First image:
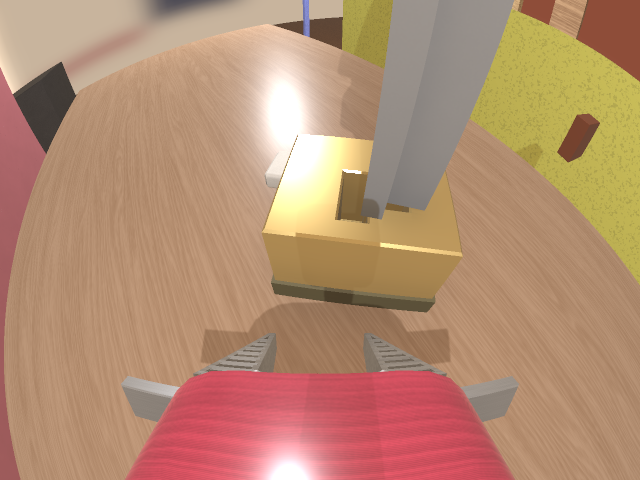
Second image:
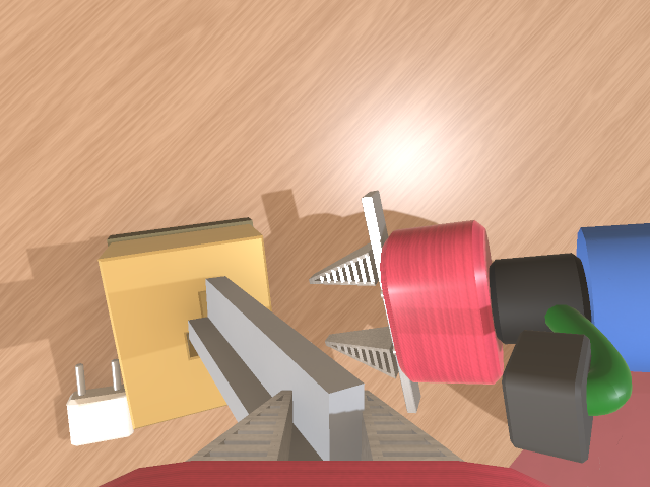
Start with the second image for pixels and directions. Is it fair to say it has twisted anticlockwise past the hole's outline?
No
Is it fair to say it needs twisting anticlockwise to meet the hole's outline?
Yes
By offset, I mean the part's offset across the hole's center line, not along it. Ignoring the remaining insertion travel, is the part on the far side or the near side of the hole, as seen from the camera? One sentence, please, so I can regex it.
It is on the near side.
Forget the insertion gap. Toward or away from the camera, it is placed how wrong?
Too much toward the camera
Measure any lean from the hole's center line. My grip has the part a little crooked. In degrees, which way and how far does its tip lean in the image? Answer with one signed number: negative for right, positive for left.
9°
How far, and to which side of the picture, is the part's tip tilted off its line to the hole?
9° to the left
